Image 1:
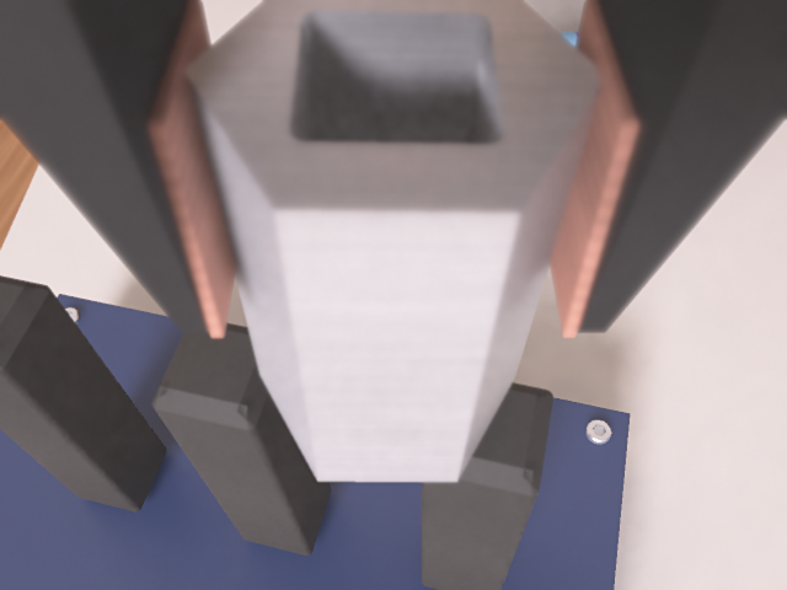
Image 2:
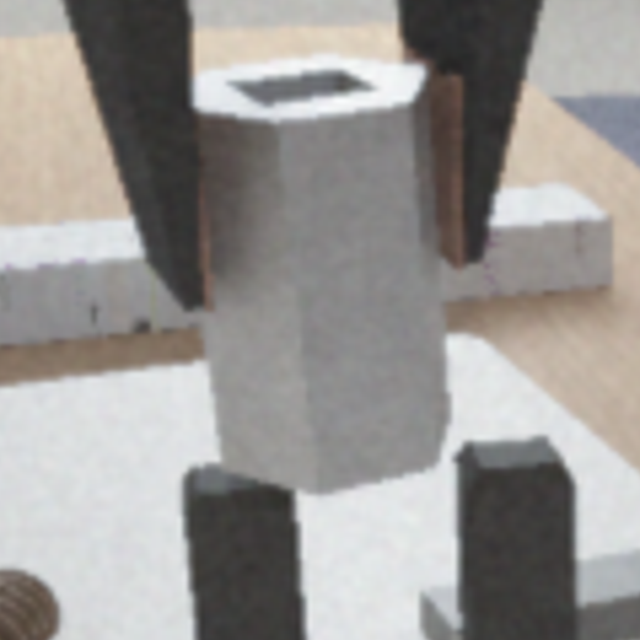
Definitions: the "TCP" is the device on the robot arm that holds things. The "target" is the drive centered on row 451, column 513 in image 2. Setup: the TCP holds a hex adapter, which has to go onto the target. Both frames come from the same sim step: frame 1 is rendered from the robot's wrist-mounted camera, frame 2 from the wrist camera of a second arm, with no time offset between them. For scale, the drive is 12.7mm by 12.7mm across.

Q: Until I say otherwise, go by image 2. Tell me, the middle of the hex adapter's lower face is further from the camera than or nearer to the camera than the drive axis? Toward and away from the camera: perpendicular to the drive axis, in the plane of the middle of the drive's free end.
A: Nearer
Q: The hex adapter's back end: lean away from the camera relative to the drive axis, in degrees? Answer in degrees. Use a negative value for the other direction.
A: -3
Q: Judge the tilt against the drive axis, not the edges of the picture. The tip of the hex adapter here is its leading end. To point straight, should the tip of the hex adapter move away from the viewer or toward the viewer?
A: toward
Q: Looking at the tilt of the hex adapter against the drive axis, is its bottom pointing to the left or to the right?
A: Right
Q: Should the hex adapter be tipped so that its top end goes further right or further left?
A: right
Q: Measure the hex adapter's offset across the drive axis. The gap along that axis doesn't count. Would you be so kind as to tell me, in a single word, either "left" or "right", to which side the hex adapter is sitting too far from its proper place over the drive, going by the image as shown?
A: left
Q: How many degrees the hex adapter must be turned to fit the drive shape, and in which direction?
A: 14° clockwise
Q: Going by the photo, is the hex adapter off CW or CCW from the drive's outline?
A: It's off 14° CCW.
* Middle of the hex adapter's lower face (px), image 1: (387, 377)
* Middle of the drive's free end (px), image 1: (217, 362)
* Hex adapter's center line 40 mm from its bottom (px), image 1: (396, 79)
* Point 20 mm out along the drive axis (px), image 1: (169, 260)
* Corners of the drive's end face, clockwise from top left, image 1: (192, 316), (275, 333), (244, 413), (157, 393)
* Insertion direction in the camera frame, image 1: [0.03, 0.55, 0.84]
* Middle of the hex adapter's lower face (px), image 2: (340, 445)
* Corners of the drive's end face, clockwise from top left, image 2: (461, 439), (548, 432), (566, 464), (476, 472)
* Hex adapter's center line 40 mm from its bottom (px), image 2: (303, 91)
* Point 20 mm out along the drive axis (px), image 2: (509, 286)
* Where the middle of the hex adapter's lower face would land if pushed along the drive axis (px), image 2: (341, 470)
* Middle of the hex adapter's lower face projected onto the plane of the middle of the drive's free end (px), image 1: (388, 389)
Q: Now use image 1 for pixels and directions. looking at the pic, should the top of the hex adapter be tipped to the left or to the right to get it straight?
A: left
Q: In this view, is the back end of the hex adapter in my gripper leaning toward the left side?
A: No
